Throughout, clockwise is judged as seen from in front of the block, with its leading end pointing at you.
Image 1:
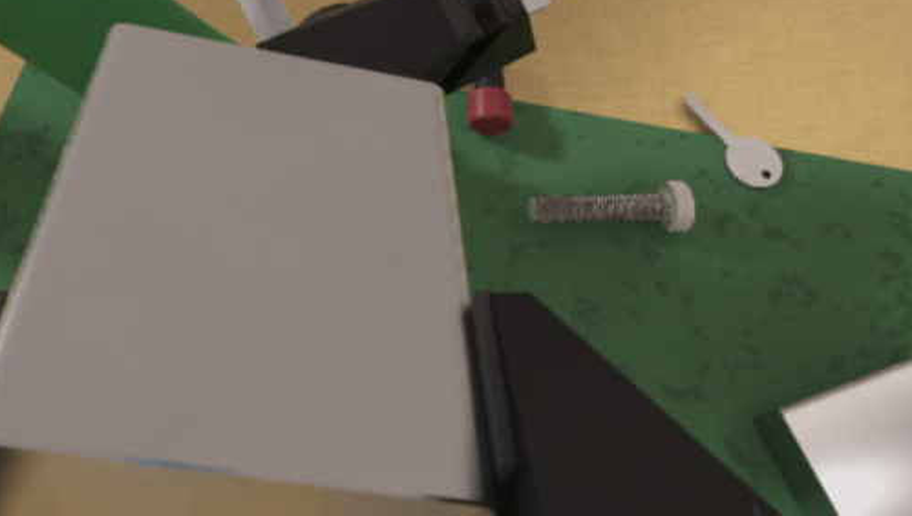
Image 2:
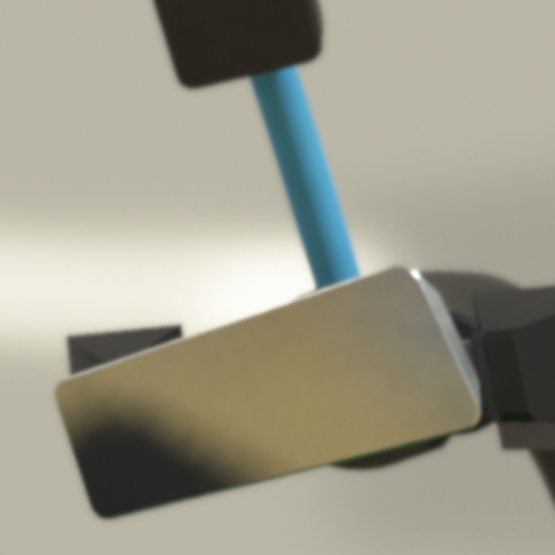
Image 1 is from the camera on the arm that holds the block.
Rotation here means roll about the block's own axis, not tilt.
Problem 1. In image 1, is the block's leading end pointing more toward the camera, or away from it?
away
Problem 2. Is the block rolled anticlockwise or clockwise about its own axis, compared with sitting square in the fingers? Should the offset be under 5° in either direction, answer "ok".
anticlockwise
